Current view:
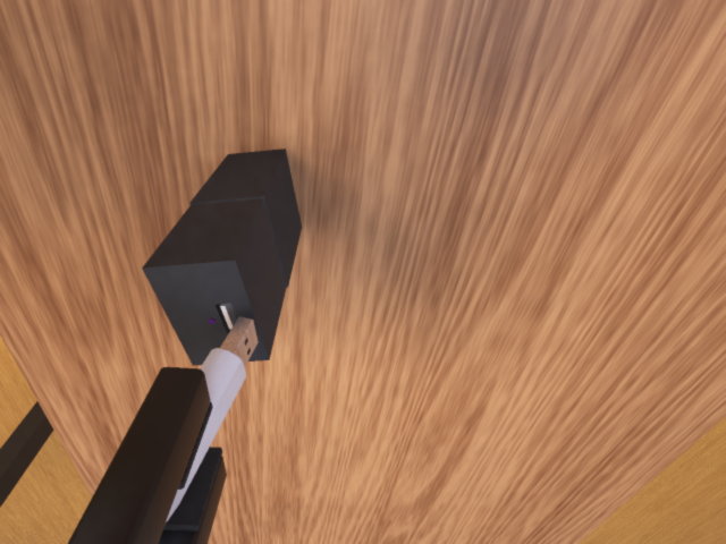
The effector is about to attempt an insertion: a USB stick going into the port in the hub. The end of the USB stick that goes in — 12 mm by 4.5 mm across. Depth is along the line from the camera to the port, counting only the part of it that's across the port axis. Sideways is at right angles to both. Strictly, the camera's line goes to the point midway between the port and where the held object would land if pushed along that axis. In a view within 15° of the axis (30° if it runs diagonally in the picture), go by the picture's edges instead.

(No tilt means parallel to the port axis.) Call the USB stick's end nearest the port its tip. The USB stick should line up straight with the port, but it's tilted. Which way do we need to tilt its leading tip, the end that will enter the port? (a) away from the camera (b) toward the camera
a
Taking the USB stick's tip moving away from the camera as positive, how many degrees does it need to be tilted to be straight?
15°
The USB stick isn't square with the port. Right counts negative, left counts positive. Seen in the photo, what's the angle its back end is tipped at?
10°
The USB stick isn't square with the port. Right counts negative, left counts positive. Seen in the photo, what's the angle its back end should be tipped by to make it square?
-10°
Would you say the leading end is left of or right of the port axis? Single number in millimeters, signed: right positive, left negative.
7
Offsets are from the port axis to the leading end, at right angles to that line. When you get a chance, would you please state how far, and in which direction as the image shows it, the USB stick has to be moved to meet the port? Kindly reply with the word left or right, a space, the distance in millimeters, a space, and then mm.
left 7 mm
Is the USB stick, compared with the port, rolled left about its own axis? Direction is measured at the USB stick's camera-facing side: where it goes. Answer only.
no
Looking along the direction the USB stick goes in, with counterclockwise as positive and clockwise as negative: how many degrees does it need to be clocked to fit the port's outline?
11°
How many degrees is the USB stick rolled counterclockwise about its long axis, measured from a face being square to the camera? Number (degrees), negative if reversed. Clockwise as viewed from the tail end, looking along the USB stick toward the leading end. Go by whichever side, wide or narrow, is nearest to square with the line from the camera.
24
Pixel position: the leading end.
[249, 329]
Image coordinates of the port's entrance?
[229, 319]
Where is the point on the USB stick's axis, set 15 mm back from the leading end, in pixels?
[224, 372]
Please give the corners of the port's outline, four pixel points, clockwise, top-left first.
[214, 304], [231, 303], [242, 333], [227, 334]
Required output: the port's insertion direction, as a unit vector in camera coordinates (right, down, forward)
[-0.01, -0.59, 0.81]
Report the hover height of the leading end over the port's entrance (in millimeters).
3
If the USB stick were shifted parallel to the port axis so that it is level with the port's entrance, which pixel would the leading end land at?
[251, 322]
